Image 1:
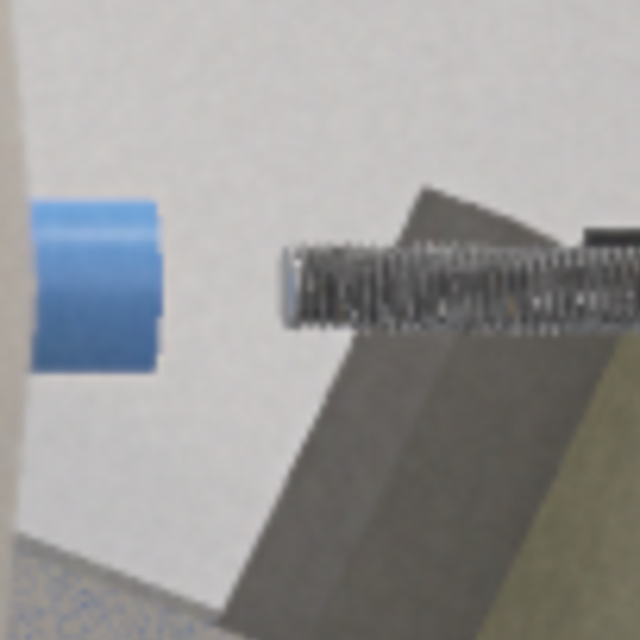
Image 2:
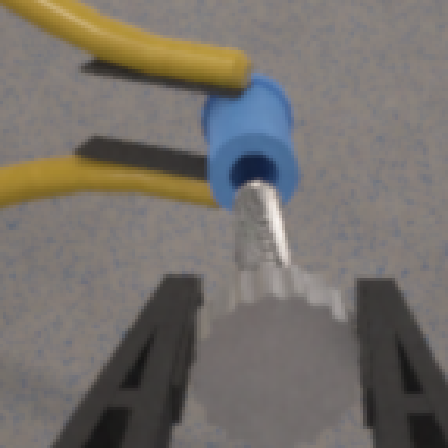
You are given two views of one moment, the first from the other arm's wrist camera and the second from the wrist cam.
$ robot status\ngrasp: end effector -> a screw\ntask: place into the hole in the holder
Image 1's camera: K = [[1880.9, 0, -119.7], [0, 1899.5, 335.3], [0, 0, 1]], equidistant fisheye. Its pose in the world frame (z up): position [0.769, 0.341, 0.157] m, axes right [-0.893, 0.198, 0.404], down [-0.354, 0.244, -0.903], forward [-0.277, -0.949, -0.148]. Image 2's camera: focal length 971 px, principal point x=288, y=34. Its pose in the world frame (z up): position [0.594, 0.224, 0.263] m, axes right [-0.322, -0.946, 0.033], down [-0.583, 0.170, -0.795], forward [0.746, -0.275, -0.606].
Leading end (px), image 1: x=285, y=286
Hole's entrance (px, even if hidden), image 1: x=152, y=285
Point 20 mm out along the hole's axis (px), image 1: x=373, y=286
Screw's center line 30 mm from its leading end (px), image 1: x=602, y=289
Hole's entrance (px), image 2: x=253, y=175
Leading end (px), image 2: x=257, y=204
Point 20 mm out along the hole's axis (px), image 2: x=259, y=226
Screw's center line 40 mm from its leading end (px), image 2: x=274, y=345
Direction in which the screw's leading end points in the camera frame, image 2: [-0.08, -0.23, 0.97]
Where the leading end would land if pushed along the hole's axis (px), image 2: x=254, y=176
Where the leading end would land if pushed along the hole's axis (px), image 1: x=152, y=286
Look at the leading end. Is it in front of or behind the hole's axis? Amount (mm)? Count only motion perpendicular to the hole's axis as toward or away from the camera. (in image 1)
Behind, 0.1 mm
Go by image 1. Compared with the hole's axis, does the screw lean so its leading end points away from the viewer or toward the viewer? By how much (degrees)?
0°
